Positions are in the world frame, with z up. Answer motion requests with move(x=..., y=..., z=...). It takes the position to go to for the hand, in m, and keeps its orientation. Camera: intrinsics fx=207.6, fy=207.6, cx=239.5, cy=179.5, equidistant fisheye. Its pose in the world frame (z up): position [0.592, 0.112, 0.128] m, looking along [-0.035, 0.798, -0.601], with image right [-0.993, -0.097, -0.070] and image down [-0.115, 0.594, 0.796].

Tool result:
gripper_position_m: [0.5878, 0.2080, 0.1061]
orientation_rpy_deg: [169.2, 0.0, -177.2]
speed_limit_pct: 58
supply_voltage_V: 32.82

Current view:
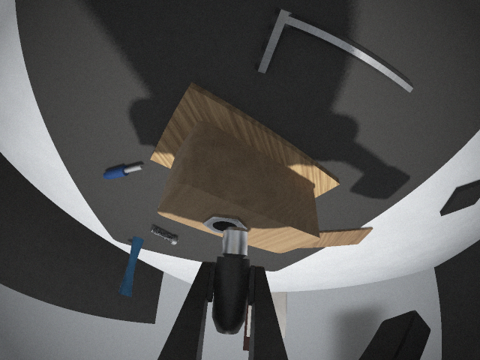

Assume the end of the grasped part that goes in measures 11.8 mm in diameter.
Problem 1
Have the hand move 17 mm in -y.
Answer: move(x=0.5878, y=0.1910, z=0.1061)
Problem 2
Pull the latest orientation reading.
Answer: [169.2, 0.0, -177.2]
